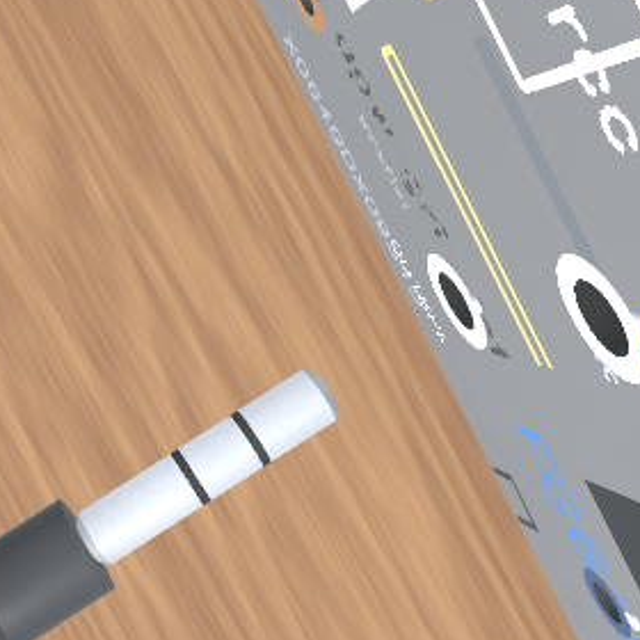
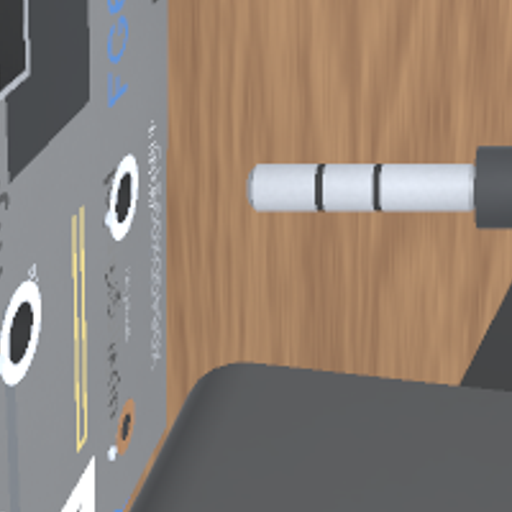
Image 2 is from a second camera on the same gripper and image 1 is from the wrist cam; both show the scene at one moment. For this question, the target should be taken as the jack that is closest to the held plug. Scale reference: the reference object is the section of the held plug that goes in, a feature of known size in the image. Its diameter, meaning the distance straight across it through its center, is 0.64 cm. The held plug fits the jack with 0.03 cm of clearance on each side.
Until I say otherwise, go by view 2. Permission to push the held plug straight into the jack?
No. Tilt the held plug's tail end 5° down in the image and 3° farther from the camera, pivoting on its tip. Move the held plug 0.003 m down in the image. Then guide it straight in.
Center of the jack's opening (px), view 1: (456, 301)
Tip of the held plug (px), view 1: (325, 390)
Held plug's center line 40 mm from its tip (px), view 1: (7, 594)
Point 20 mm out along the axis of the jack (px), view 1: (285, 386)
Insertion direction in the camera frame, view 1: [0.89, -0.45, 0.00]
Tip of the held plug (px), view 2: (251, 187)
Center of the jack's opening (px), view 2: (123, 197)
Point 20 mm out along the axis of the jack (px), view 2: (277, 211)
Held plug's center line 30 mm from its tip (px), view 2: (478, 187)
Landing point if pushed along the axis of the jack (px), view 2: (127, 175)
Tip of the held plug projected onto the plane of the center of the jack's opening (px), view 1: (462, 321)
